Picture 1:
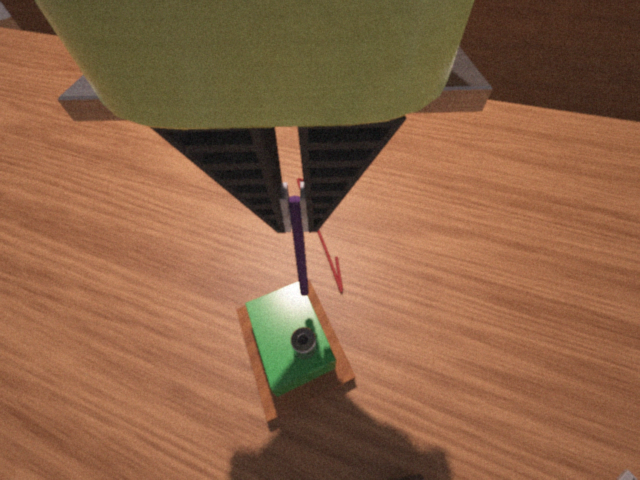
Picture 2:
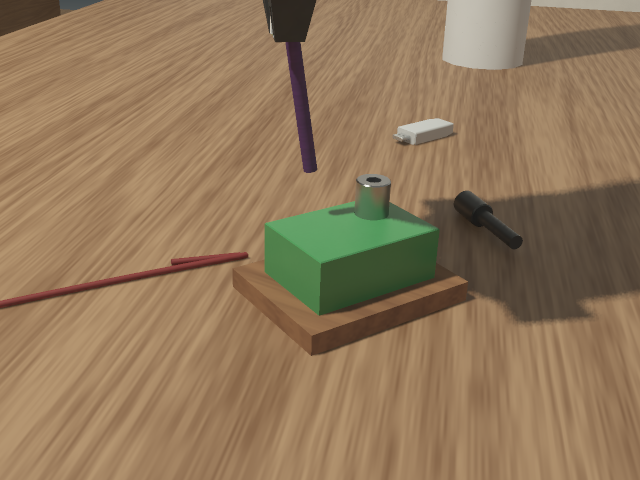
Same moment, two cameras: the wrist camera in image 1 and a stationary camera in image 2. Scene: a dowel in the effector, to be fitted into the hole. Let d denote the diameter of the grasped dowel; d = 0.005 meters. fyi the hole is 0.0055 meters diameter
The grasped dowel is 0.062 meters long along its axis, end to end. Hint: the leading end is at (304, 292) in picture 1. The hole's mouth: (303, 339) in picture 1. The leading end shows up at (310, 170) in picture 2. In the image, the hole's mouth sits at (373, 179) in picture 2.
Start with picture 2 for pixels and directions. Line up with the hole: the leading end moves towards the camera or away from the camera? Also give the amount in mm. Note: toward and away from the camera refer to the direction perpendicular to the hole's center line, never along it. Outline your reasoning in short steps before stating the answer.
Picture 2: leading end at (310, 170), hole at (373, 179)
Picture 1: leading end at (304, 292), hole at (303, 339)
Let g be the gap along the axis, d the offset away from picture 2's camera, and s the offset to the right in picture 2
s ≈ -22.7 mm
In picture 2 it looks 2.0 mm out along the axis: 0.93 g + 0.36 d + 0.02 s = 2.0
In picture 1 it looks 6.1 mm across the axis (right is positive): 0.89 d - 0.46 s = 6.1
Solving: g = 4.5 mm, d = -4.9 mm
Answer: 4.9 mm away
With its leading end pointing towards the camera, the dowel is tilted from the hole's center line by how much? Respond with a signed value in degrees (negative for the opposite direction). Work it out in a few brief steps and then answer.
If it were straight, the dowel would be seen about 69° from end-on
It's seen about 68° from end-on
Its tail end leans 69 - 68 = 1° towards the camera, so its leading end points away from the camera
Answer: -1
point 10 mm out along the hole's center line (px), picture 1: (301, 332)
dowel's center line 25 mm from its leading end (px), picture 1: (301, 262)
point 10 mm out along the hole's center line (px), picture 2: (375, 153)
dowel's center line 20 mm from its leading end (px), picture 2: (303, 116)
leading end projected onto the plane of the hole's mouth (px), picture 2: (310, 182)
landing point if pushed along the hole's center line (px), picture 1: (304, 296)
